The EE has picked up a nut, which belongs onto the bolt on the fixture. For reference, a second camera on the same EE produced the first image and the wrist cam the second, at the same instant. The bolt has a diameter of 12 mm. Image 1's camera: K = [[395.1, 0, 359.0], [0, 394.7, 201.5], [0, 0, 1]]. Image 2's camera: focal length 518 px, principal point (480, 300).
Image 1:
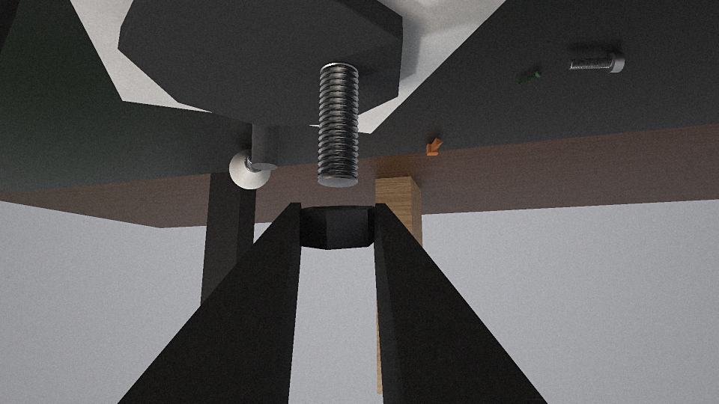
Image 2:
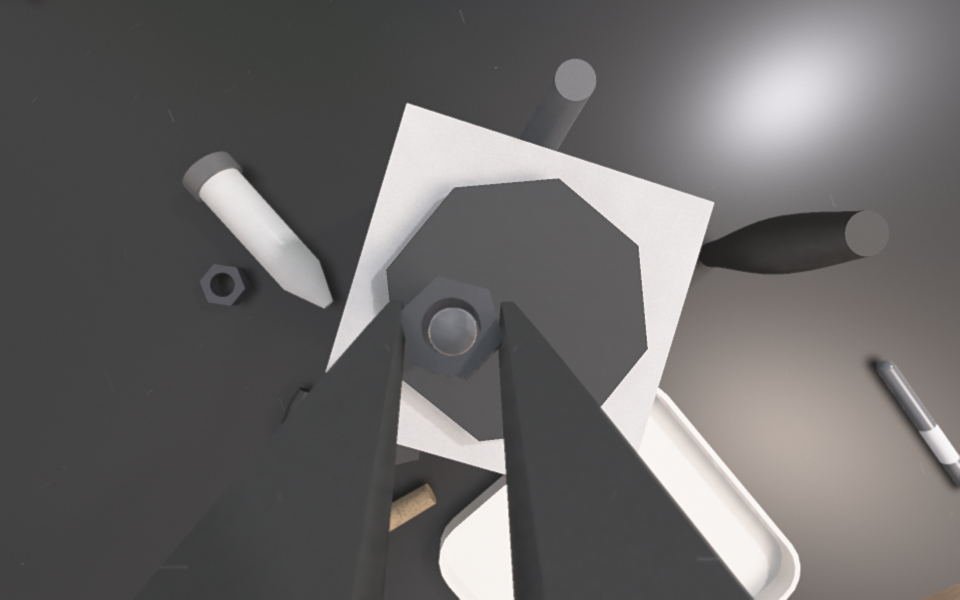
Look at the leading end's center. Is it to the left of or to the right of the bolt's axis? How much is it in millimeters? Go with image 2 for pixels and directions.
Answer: 0 mm
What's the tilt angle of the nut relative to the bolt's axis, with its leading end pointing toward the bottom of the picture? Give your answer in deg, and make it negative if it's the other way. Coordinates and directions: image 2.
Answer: +14
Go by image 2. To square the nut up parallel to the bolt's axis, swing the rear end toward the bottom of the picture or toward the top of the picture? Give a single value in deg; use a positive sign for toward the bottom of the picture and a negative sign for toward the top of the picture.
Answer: +14
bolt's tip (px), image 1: (337, 182)
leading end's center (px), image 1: (337, 207)
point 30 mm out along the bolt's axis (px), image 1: (336, 290)
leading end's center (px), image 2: (452, 334)
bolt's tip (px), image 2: (452, 331)
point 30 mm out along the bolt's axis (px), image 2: (452, 345)
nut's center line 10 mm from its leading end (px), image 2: (451, 326)
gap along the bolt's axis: 7 mm
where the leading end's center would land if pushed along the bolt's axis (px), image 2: (452, 331)
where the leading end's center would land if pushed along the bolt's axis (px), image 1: (337, 182)
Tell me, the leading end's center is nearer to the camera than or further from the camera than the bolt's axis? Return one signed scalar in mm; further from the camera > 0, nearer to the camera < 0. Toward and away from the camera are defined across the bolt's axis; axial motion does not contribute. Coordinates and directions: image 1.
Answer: 0
